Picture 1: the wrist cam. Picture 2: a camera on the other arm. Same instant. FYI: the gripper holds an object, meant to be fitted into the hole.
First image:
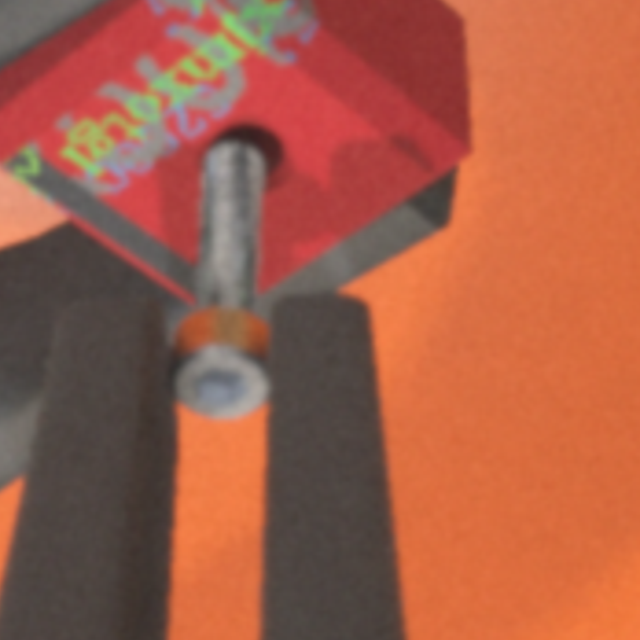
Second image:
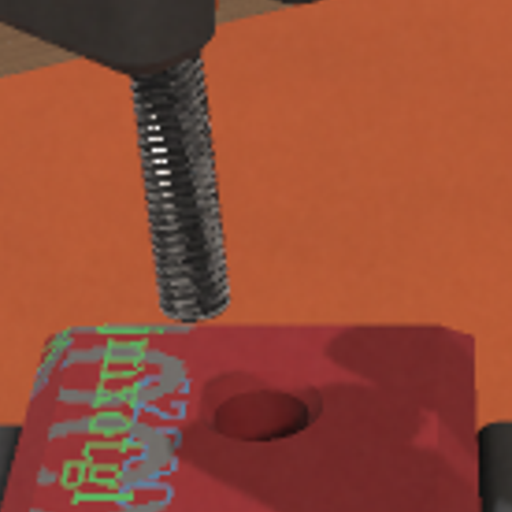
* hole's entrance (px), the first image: (246, 159)
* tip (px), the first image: (233, 164)
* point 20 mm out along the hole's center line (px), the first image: (238, 374)
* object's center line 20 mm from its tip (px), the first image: (221, 374)
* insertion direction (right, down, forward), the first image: [-0.02, -0.71, 0.71]
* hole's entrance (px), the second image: (260, 405)
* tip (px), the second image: (195, 306)
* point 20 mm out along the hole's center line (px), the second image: (243, 78)
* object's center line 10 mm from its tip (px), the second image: (175, 140)
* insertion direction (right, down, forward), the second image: [0.00, 0.84, 0.54]
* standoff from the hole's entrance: 5.0 mm
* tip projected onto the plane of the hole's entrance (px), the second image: (200, 381)
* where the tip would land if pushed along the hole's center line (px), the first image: (235, 114)
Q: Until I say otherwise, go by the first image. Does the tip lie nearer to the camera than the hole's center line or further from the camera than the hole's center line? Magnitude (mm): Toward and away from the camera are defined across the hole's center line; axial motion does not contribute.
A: nearer, 4.2 mm
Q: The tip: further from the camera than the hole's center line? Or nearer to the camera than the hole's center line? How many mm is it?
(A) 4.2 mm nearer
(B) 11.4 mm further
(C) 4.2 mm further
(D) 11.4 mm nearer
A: A
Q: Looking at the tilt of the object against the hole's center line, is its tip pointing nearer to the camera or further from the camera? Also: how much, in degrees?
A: further, 4.0°
